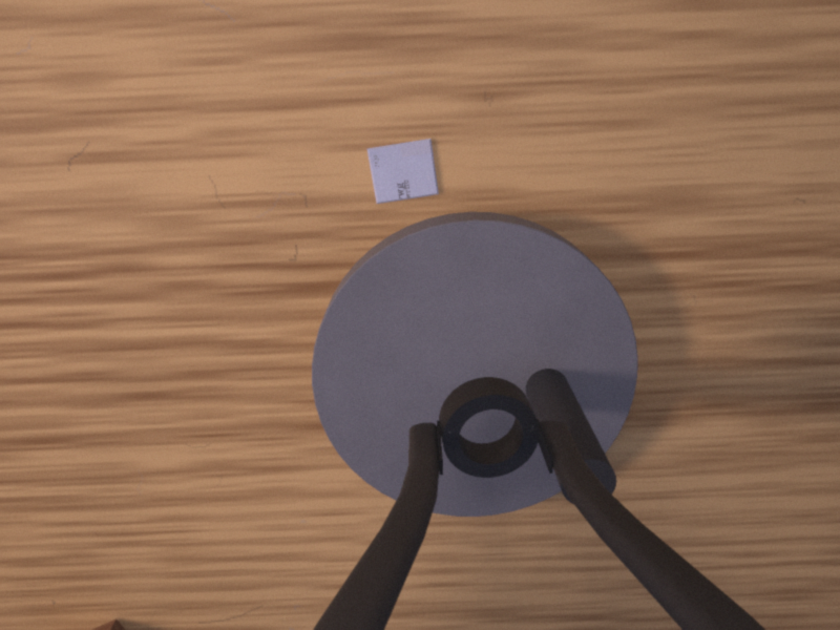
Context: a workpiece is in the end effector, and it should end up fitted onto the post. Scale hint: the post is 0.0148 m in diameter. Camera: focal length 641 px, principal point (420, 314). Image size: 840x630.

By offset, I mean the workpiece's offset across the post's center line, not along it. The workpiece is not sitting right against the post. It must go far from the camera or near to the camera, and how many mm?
Far from the camera, by 29 mm.
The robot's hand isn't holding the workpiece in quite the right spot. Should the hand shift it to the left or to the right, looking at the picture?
It should shift it to the right.
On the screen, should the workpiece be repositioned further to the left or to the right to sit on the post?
It should be repositioned further to the right.
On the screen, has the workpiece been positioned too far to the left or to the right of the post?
It has been positioned too far to the left.
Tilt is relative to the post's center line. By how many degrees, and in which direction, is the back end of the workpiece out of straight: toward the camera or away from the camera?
4°, away from the camera
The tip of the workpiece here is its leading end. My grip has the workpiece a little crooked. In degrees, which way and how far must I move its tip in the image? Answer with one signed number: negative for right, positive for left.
-2°
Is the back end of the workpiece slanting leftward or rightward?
It slants rightward.
